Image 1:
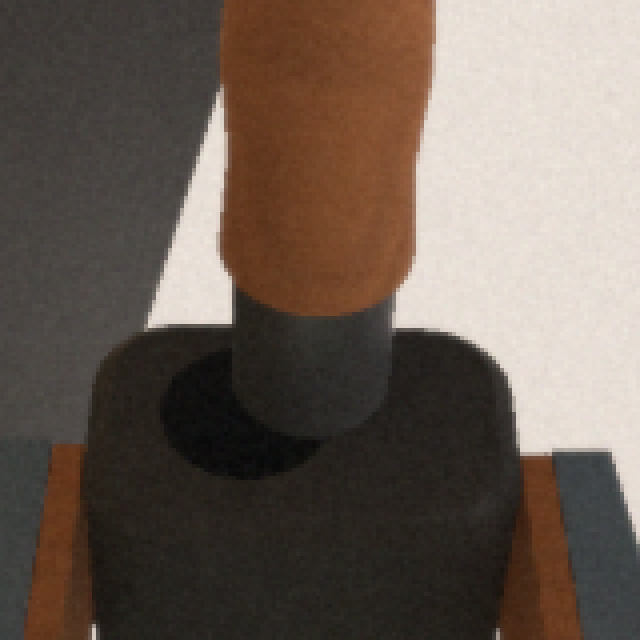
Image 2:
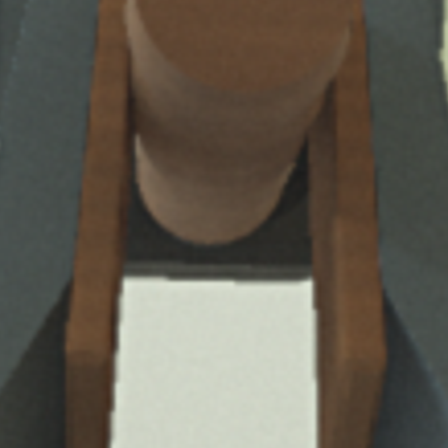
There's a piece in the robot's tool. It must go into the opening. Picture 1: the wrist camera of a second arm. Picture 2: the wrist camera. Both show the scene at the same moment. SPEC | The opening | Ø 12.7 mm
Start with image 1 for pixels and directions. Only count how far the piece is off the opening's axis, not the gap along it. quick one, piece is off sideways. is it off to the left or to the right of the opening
to the right
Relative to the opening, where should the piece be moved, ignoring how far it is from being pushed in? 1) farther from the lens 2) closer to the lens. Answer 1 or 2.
2
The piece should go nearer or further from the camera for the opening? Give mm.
Nearer, 3.1 mm.
